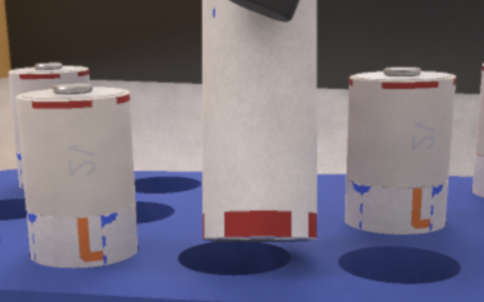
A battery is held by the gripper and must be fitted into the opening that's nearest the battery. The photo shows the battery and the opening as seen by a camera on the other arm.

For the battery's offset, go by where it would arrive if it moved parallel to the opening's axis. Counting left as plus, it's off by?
-4.7 mm

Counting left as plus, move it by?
4.7 mm

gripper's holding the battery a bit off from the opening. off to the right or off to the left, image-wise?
to the right

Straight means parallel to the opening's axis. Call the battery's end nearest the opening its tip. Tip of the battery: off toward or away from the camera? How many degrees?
Toward, 18°

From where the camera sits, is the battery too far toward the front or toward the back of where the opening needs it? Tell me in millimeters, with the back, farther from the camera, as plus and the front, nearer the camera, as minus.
-1.9 mm

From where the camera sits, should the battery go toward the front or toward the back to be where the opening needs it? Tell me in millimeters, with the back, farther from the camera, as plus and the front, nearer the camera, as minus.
+1.9 mm

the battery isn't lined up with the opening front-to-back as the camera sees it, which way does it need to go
back, away from the camera
